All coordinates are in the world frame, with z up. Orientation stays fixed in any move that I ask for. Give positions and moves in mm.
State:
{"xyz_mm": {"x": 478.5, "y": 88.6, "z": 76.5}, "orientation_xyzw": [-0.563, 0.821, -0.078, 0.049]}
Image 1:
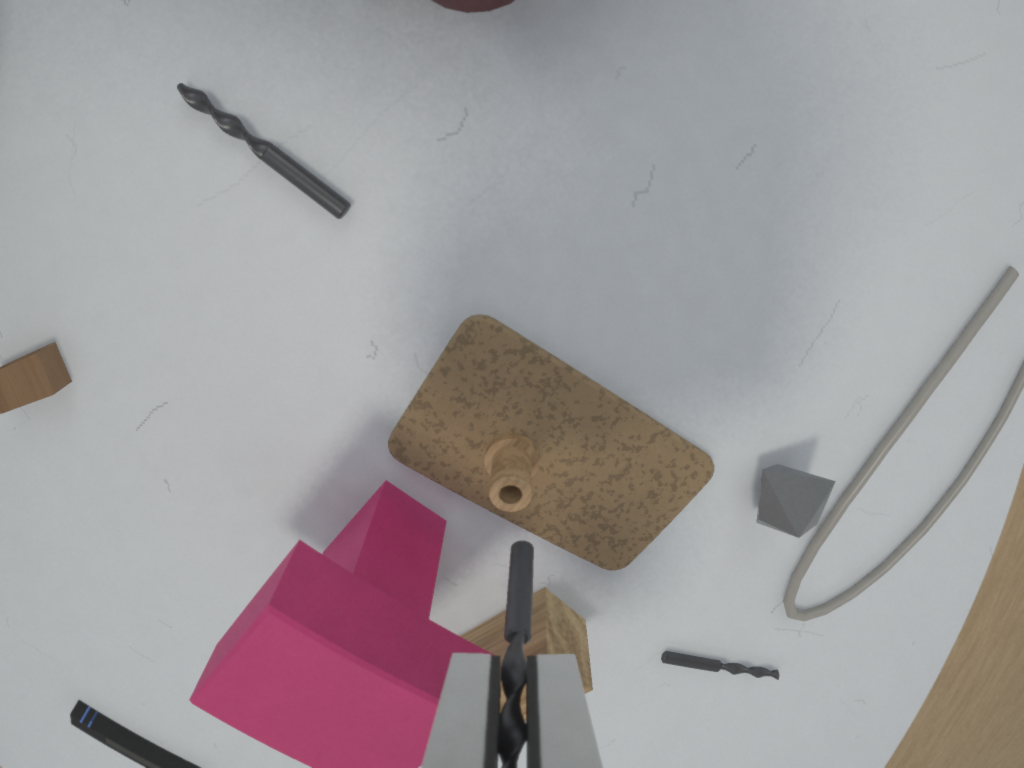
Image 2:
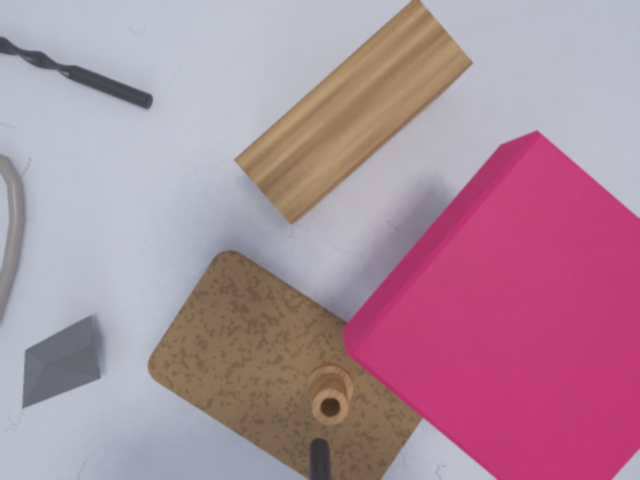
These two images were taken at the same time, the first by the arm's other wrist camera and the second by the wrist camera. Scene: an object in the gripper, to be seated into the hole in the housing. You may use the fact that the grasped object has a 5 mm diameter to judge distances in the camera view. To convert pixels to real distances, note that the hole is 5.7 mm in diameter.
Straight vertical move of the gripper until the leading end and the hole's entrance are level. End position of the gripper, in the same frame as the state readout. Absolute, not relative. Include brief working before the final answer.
Now at {"x": 478.5, "y": 88.6, "z": 76.5}
Move by {"x": 0.0, "y": 0.0, "z": -21.4}
x: 478.5 + 0.0 = 478.5
y: 88.6 + 0.0 = 88.6
z: 76.5 - 21.4 = 55.1
=> {"x": 478.5, "y": 88.6, "z": 55.1}
